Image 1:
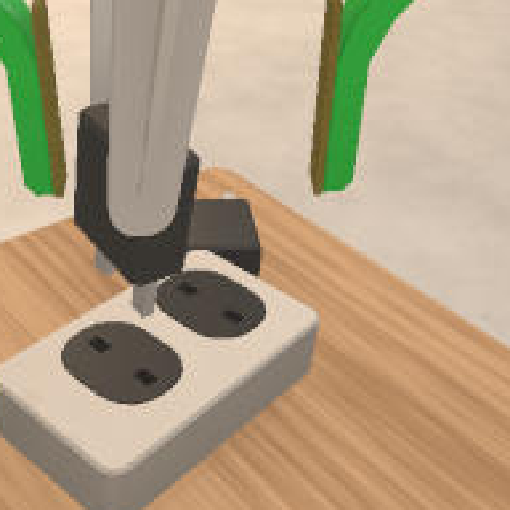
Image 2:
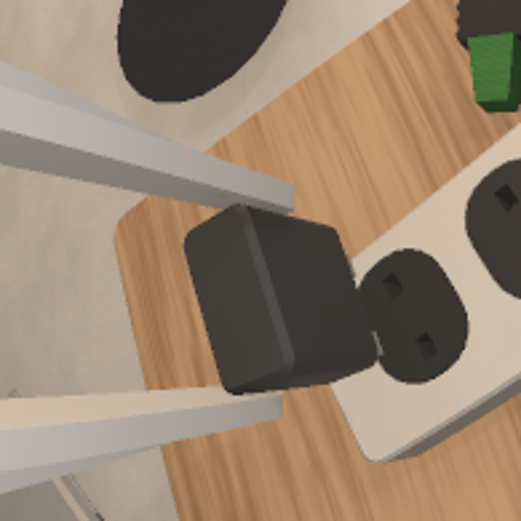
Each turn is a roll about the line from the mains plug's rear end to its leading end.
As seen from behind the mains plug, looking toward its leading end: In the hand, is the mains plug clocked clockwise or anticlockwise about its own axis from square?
anticlockwise
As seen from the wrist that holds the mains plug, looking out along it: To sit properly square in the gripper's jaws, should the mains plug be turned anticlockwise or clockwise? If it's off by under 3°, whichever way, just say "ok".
clockwise
